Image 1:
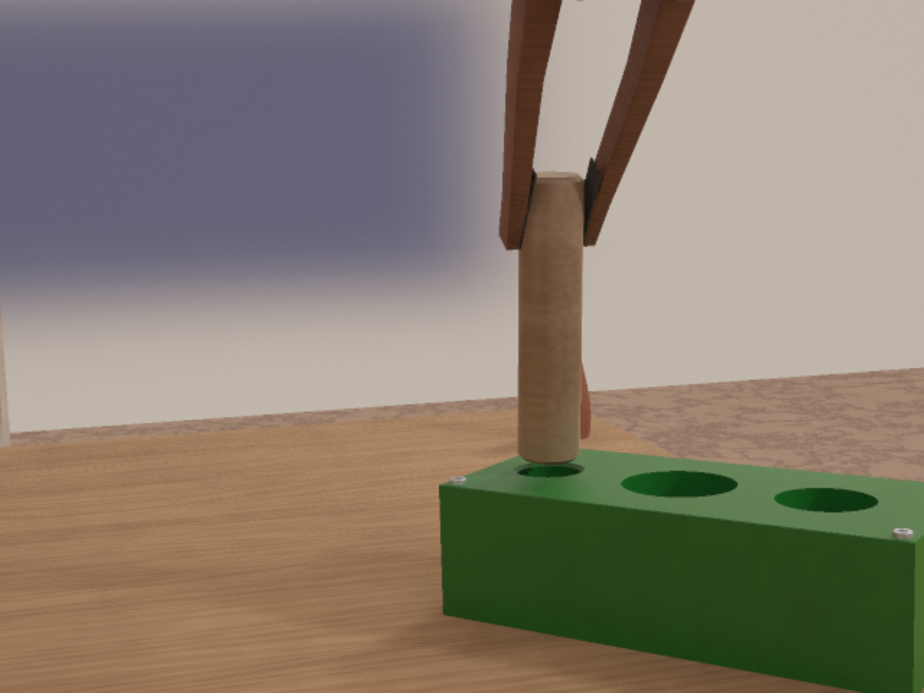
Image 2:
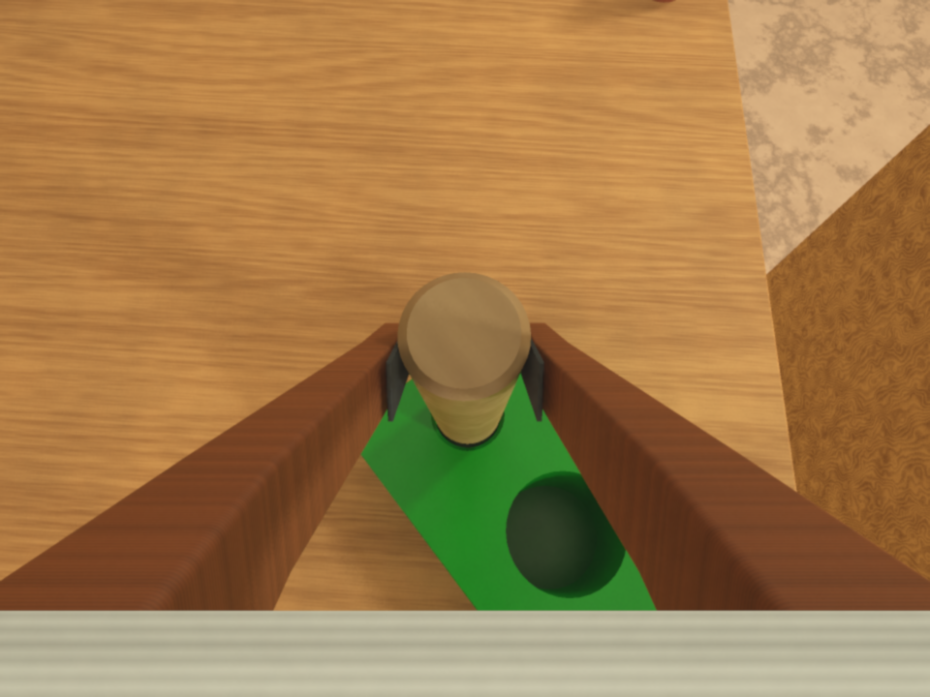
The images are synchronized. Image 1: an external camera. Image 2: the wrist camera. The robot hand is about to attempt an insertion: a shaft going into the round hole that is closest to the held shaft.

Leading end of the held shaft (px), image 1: [548, 456]
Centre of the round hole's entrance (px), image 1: [548, 469]
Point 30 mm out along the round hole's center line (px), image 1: [547, 398]
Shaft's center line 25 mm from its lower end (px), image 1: [549, 398]
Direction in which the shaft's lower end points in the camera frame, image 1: [0.00, 0.97, 0.24]
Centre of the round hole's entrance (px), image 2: [467, 413]
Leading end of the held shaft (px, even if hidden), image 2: [467, 410]
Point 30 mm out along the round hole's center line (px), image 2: [468, 394]
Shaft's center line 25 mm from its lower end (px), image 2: [467, 401]
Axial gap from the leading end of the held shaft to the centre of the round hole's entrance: 5.3 mm
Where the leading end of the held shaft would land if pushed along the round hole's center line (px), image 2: [467, 414]
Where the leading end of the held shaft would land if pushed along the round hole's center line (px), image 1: [548, 469]

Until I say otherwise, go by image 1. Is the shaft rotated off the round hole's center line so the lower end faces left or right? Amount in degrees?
2° left

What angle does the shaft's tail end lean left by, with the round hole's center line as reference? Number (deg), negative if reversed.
-2

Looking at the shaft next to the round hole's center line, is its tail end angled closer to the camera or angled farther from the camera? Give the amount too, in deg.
6° closer

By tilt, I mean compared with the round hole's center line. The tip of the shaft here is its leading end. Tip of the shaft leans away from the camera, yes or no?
Yes

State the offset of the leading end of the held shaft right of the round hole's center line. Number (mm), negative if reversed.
0.0

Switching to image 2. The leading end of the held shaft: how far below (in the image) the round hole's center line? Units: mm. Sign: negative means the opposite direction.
0.1
